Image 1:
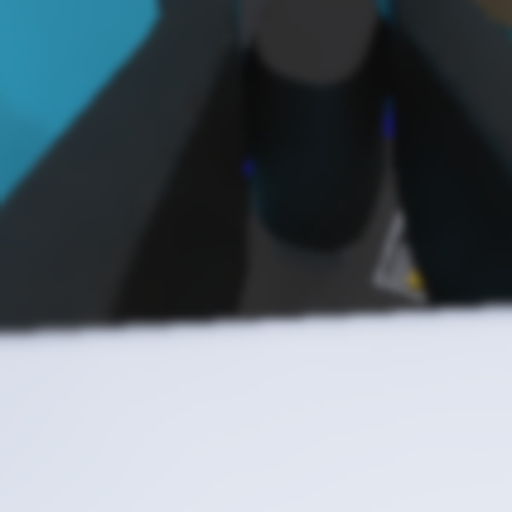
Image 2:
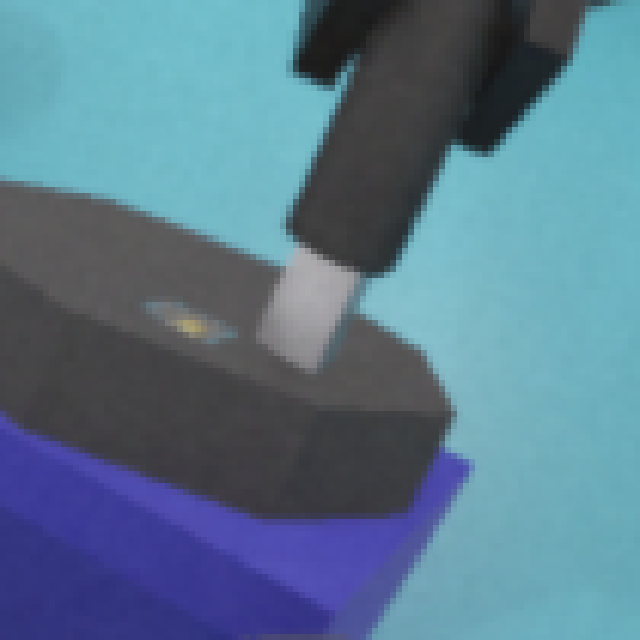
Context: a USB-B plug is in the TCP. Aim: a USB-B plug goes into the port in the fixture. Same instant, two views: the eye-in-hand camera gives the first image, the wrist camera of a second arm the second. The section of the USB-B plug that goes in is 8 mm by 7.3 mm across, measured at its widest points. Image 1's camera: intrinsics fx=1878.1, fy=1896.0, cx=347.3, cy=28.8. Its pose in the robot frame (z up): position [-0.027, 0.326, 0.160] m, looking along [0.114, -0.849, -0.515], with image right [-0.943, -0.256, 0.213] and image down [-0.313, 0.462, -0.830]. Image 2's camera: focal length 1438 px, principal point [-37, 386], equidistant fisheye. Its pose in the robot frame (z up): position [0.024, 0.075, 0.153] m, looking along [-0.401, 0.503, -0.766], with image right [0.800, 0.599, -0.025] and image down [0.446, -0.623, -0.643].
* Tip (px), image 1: [320, 234]
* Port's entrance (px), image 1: [428, 255]
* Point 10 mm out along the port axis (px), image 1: [434, 224]
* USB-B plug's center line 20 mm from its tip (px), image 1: [319, 155]
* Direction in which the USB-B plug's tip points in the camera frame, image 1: [-0.01, 0.46, 0.89]
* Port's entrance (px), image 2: [188, 320]
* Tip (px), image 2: [291, 352]
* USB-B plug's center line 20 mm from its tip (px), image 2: [370, 180]
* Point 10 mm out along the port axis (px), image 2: [223, 234]
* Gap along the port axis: 1.4 mm
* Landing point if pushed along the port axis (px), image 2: [286, 364]
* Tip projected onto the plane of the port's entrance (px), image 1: [320, 238]
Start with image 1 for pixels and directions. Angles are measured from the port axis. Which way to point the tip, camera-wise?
Away from the camera.
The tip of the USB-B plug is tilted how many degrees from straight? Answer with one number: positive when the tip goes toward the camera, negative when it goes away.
+3°
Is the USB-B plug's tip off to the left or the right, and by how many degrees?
The right, 2°
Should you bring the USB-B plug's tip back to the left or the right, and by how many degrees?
The left, 2°
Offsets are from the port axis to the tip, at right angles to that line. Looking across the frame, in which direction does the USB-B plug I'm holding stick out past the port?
To the left.
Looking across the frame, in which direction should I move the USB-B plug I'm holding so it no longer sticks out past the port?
To the right.
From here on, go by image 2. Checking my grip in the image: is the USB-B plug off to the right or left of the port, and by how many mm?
Right, 11.3 mm
